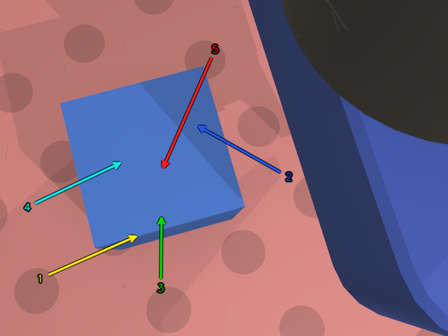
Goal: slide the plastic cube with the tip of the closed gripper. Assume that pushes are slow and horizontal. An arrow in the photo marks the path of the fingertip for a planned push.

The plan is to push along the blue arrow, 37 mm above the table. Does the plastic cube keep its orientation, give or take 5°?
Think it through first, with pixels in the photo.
The push goes from (279, 171) to (199, 126).
In the photo, it goes mostly left.
The center of mass is at (157, 168). Projected to the push's height, it's at (155, 164).
The push's line passes above the center of mass.
Pushing left, above the center of mass, turns it counterclockwise.
Answer: No.
